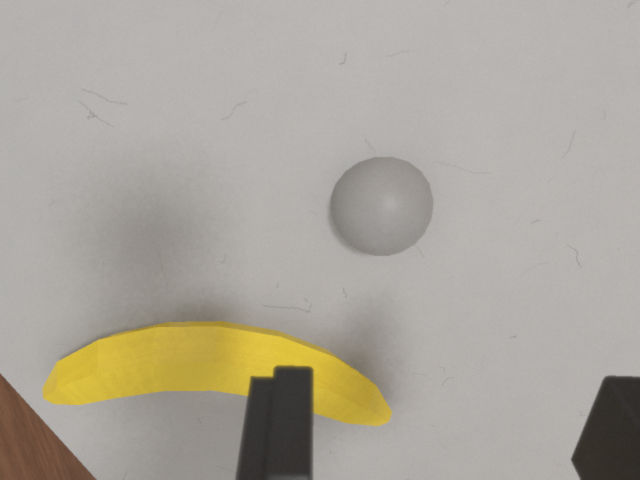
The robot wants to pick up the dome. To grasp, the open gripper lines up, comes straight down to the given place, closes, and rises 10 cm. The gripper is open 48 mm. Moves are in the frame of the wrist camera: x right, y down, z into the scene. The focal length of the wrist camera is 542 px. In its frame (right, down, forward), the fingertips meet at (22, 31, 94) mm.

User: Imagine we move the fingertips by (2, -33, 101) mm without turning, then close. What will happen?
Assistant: It's held firmly, and lifts cleanly.

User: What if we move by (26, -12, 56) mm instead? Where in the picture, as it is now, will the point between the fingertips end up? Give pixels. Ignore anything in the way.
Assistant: (495, 308)

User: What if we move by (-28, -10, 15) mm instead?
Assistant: (290, 341)

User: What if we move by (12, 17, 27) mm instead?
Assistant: (476, 451)

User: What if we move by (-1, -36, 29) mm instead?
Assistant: (412, 218)

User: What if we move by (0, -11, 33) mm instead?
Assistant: (415, 324)

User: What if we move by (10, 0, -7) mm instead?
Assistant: (518, 428)

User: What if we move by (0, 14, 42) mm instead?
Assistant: (409, 416)
